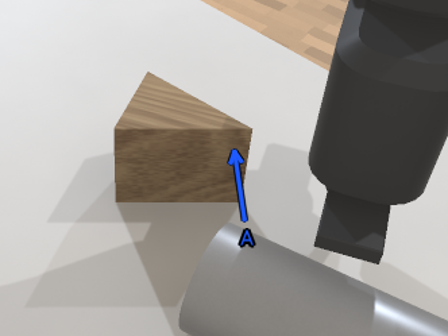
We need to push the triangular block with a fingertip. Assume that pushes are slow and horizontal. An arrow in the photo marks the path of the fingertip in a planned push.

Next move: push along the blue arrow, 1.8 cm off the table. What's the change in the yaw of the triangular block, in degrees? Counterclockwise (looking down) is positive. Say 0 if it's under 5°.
47

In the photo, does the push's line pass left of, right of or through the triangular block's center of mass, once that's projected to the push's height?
Right of it

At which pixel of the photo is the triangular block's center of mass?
(168, 147)

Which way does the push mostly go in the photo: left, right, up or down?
up

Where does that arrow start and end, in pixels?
From (244, 219) to (234, 151)
